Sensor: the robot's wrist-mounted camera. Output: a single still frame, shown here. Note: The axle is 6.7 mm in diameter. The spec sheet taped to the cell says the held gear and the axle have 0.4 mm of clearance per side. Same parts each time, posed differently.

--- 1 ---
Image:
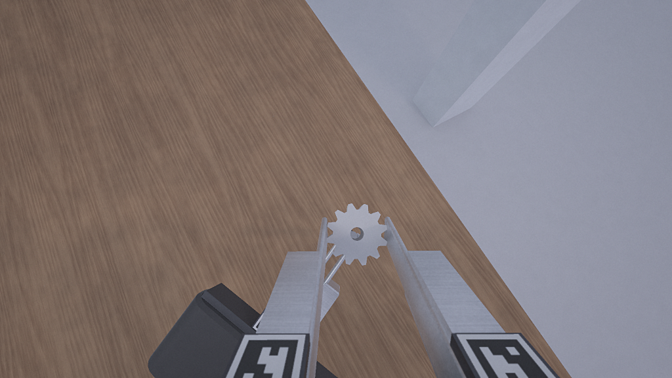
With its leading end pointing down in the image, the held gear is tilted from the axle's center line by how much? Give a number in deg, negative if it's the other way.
-2
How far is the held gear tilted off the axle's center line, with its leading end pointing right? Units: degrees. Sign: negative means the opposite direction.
+1
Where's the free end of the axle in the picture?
(352, 235)
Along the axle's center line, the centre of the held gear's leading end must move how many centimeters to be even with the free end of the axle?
Can't tell exactly when looking along the axis: roughly 0.40 to 2.30 cm. A look from the side would help.

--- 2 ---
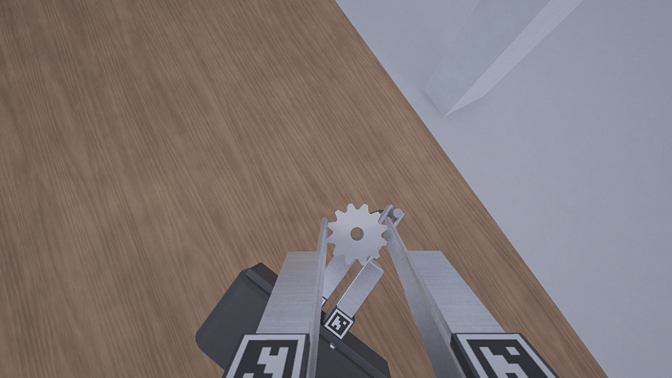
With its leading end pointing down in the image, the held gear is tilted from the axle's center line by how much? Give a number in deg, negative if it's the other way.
0
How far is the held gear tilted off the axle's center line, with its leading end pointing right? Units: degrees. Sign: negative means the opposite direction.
0
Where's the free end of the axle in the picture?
(397, 213)
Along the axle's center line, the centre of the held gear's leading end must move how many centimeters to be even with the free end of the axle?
Can't tell exactly when looking along the axis: roughly 0.00 to 1.80 cm. A look from the side would help.

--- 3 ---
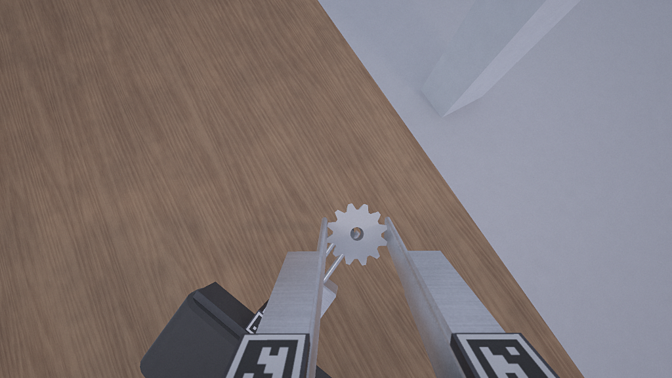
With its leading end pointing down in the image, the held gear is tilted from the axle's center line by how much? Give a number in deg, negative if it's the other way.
0
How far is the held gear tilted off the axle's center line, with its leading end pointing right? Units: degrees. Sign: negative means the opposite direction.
-1
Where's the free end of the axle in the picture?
(349, 234)
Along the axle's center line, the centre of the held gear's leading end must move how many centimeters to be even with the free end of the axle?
Can't tell exactly when looking along the axis: roughly 0.00 to 1.00 cm. A look from the side would help.

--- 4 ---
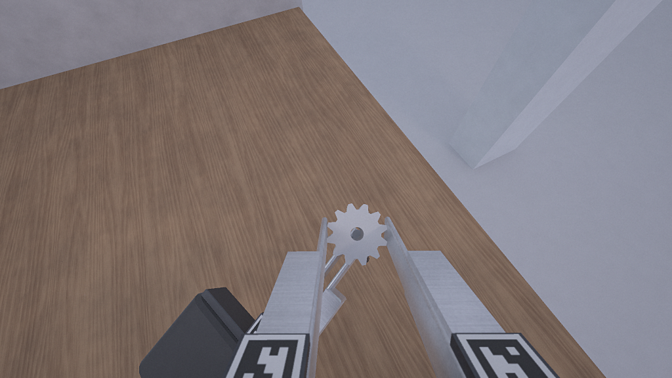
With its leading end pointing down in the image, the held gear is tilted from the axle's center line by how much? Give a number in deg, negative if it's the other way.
-13
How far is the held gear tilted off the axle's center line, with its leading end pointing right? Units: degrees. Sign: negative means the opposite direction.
-7
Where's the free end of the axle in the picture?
(357, 234)
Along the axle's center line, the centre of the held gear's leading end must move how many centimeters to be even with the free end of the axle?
Can't tell exactly when looking along the axis: roughly 0.00 to 0.90 cm. A look from the side would help.

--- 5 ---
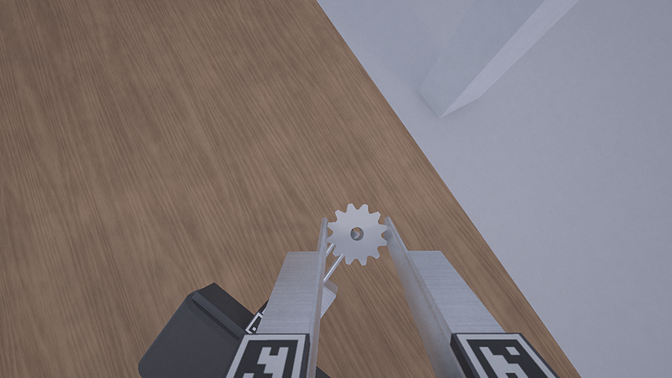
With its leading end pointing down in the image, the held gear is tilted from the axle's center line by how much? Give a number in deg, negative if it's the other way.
0
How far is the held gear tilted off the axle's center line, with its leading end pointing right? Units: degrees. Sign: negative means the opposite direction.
0
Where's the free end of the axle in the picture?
(349, 234)
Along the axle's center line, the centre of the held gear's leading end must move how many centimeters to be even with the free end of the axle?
Can't tell exactly when looking along the axis: roughly 0.00 to 1.10 cm. A look from the side would help.

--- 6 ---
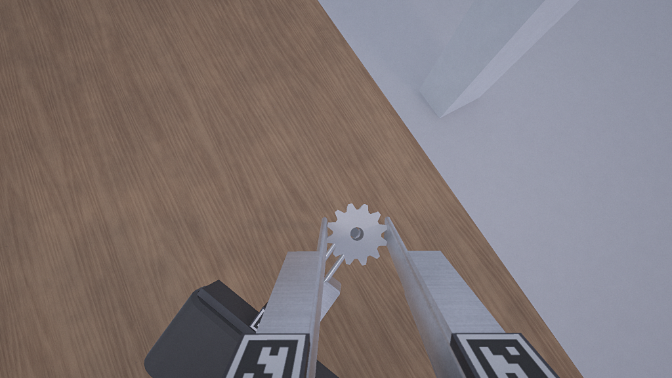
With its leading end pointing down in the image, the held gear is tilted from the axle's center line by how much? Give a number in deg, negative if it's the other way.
0
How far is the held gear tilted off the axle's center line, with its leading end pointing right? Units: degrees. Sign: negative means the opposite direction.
0
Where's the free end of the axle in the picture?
(353, 231)
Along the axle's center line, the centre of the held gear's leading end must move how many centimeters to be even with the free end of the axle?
Can't tell exactly when looking along the axis: roughly 0.00 to 1.20 cm. A look from the side would help.
